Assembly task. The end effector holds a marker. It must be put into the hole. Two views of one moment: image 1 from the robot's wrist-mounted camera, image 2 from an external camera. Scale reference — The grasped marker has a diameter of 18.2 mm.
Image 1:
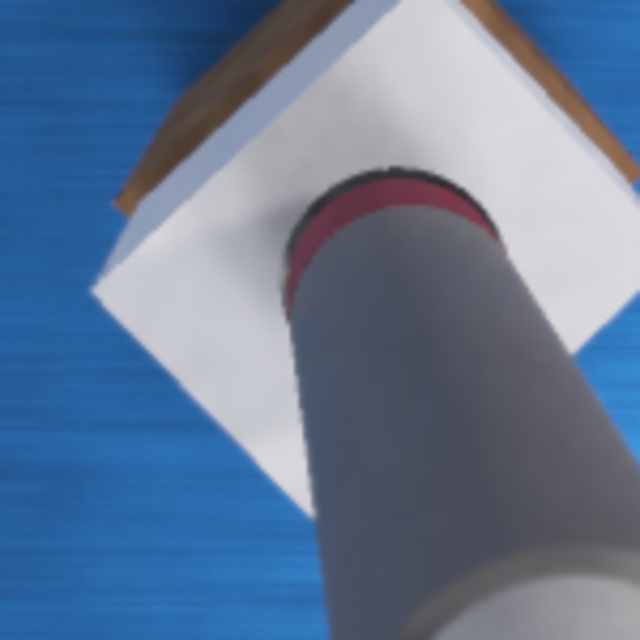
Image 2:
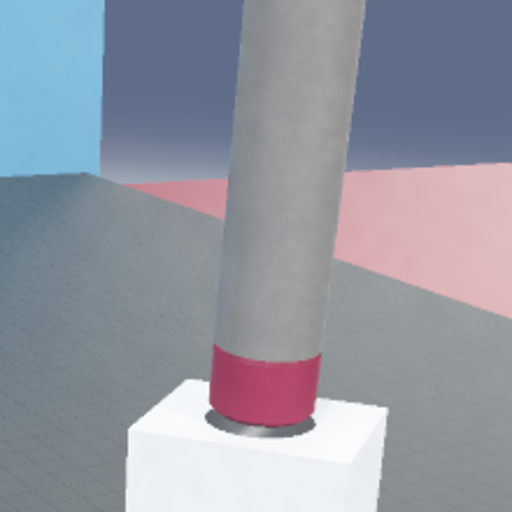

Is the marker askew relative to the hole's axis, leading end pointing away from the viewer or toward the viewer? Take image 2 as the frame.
Away
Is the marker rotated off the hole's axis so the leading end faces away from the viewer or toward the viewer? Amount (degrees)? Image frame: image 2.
3.2° away
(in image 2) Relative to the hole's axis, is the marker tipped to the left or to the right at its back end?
Right
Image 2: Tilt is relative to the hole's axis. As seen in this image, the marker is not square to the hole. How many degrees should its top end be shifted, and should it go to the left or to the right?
1.7 degrees, to the left
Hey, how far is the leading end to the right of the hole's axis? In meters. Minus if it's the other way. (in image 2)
0.0000
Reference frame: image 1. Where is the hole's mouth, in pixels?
(395, 281)
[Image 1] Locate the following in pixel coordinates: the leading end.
(396, 286)
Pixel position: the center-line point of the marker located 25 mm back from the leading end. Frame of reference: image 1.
(426, 370)
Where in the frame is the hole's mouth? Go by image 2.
(260, 419)
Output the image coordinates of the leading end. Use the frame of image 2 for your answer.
(261, 409)
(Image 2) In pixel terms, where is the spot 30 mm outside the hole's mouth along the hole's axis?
(273, 245)
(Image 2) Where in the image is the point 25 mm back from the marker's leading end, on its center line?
(276, 266)
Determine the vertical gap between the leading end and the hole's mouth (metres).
0.0019
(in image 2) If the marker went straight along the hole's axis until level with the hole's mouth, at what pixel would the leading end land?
(260, 419)
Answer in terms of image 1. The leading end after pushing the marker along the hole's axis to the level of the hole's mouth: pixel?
(395, 281)
